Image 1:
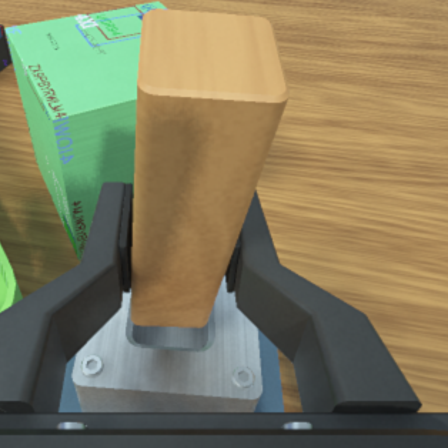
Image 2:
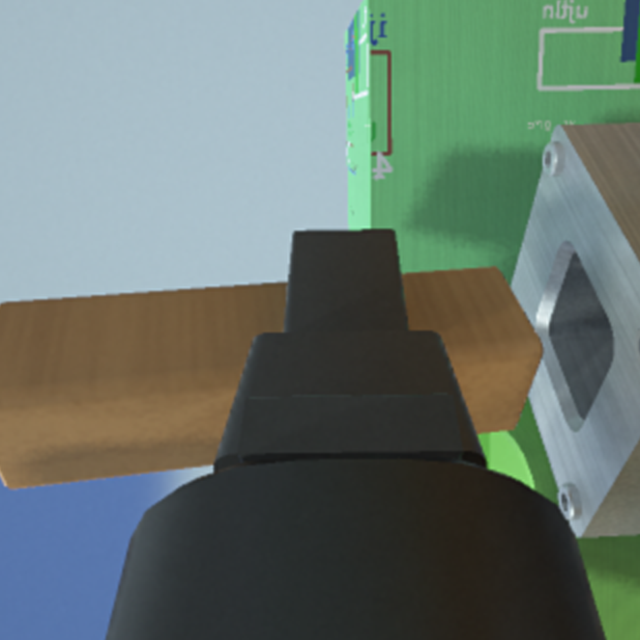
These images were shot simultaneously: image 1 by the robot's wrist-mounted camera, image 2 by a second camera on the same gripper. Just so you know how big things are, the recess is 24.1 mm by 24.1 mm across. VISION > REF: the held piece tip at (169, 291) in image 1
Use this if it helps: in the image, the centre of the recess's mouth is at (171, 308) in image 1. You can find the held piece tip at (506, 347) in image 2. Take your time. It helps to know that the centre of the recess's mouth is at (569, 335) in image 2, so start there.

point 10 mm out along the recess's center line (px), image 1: (172, 291)
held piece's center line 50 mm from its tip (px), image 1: (186, 190)
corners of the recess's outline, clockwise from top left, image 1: (139, 275), (209, 280), (208, 346), (130, 340)
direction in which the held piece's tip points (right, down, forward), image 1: [-0.08, 0.63, 0.77]
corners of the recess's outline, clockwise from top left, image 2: (565, 243), (612, 343), (573, 428), (536, 330)
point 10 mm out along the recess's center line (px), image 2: (516, 337)
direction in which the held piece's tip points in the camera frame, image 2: [0.98, -0.07, 0.17]
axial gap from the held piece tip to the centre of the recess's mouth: 11.9 mm
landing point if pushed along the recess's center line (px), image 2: (569, 344)
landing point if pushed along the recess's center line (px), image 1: (168, 311)
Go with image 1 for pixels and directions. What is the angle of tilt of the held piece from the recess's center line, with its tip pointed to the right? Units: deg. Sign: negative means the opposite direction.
-3
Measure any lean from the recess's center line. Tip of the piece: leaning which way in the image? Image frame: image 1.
Left
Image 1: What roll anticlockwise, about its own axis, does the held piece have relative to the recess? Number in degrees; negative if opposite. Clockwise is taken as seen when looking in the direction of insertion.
4
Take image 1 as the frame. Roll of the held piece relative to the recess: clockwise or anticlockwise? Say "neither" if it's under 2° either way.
anticlockwise
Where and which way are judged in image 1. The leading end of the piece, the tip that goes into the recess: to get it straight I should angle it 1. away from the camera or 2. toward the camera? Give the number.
2
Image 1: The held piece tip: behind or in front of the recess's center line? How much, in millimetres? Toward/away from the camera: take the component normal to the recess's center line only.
in front, 1.2 mm
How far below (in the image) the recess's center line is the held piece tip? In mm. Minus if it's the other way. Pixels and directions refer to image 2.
1.6
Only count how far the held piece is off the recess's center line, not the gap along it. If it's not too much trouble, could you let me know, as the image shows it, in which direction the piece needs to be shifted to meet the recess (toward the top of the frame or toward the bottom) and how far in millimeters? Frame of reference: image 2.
Toward the top of the frame, 1.6 mm
